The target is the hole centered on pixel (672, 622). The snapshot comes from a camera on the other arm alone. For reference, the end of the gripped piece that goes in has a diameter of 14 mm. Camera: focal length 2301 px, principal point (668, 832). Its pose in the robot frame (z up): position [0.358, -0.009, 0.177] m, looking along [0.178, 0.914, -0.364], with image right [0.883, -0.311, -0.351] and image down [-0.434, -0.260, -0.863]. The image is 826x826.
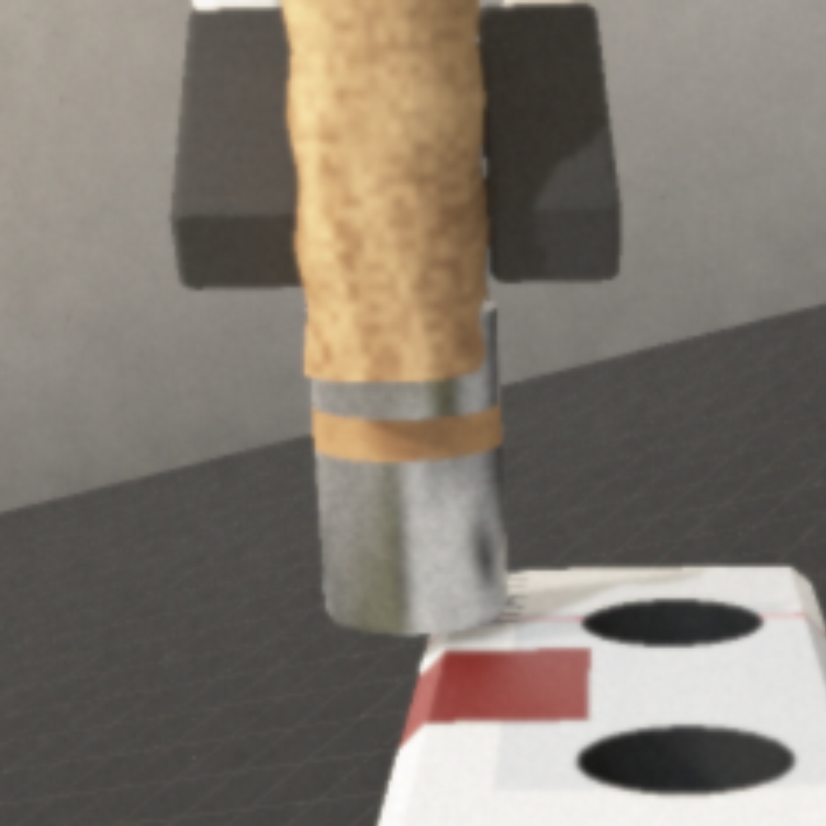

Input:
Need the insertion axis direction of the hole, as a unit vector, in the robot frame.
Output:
[-0.33, 0.08, -0.94]

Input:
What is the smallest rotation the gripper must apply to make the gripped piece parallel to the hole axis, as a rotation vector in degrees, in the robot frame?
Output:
[0, 0, 0]

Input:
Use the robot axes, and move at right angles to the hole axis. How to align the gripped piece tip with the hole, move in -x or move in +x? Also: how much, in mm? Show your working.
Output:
Move right ≈ 19.9 mm, along [0.90, -0.26, -0.34]
Move away from the camera ≈ -0.3 mm, along [0.27, 0.96, -0.02]
x: 19.9 × 0.9 + -0.3 × 0.27 = 17.8 mm
So: +x, 17.8 mm

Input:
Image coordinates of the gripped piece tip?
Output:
(417, 611)

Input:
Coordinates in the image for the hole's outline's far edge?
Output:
(667, 598)

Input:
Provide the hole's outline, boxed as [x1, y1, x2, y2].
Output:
[581, 598, 763, 647]

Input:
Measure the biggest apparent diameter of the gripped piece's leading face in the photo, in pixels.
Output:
172 px

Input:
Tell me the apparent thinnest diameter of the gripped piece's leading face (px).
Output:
44 px

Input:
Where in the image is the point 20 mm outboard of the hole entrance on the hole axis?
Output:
(670, 364)

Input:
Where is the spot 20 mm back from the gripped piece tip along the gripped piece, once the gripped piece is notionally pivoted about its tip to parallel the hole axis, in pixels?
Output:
(404, 351)
